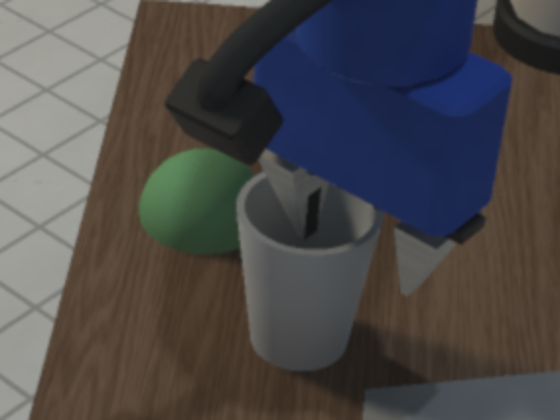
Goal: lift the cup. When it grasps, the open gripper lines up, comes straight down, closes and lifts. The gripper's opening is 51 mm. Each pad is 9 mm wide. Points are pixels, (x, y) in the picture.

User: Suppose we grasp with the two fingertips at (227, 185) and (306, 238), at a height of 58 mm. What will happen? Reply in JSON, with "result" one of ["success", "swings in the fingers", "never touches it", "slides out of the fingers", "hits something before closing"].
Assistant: {"result": "success"}
